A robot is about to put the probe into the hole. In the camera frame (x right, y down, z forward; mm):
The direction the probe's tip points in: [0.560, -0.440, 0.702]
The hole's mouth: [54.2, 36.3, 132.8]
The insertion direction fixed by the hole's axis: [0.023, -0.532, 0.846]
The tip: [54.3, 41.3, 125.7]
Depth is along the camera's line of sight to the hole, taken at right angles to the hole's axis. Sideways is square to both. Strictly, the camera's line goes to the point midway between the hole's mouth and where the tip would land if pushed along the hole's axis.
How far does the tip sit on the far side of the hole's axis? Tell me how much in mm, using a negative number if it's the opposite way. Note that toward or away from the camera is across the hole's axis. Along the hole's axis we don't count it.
0.5
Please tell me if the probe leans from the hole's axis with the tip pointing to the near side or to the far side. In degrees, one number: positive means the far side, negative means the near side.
16
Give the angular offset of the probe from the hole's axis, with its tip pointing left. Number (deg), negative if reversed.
-29
